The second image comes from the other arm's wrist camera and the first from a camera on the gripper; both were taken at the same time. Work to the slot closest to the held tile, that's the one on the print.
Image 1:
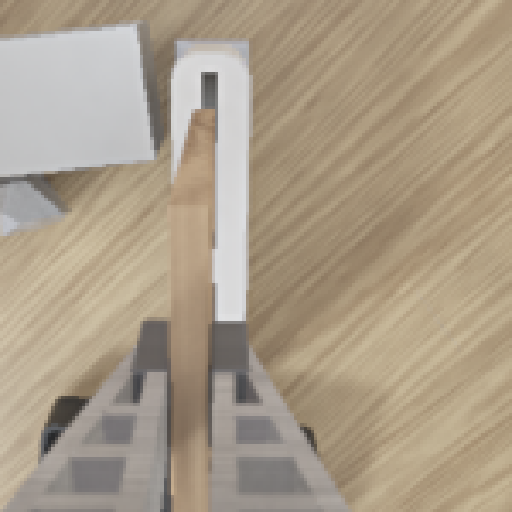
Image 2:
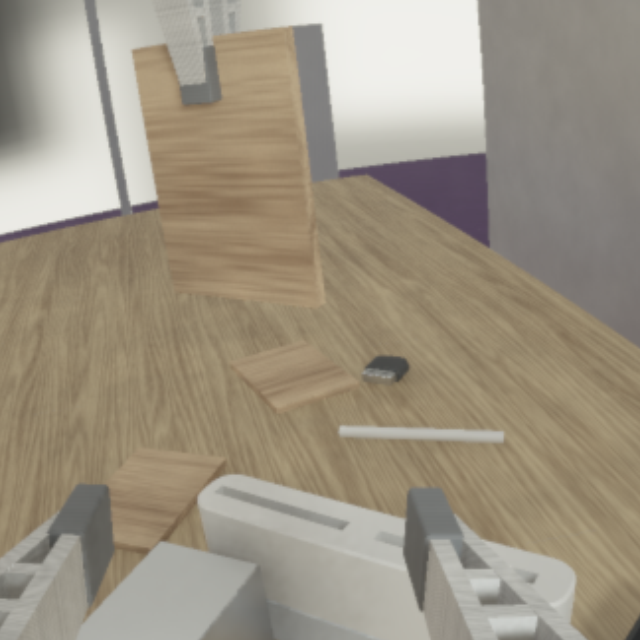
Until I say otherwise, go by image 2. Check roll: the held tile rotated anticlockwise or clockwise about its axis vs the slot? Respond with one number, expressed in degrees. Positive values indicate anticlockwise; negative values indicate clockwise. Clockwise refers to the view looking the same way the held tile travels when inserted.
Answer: 0
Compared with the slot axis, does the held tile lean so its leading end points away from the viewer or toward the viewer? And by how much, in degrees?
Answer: 0°
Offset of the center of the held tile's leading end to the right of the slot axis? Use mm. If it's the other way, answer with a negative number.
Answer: -0.2
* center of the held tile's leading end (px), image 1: x=203, y=237
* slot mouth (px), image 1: x=209, y=163
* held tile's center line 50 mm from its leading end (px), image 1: x=197, y=315
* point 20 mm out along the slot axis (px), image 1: x=208, y=175
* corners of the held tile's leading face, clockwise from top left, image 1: x=193, y=108, x=215, y=108, x=213, y=353, x=193, y=353
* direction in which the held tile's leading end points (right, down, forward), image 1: [-0.02, -0.33, 0.94]
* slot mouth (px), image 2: x=278, y=506
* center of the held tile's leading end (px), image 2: x=245, y=297
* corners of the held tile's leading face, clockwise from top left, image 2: x=174, y=292, x=183, y=287, x=325, y=303, x=317, y=308
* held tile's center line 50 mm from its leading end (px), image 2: x=223, y=156
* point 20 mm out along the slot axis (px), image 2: x=272, y=465
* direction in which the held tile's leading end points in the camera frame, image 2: [0.12, 0.86, 0.50]
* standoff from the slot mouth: 89.4 mm
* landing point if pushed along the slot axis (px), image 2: x=278, y=507
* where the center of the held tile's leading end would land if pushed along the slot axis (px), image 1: x=208, y=163
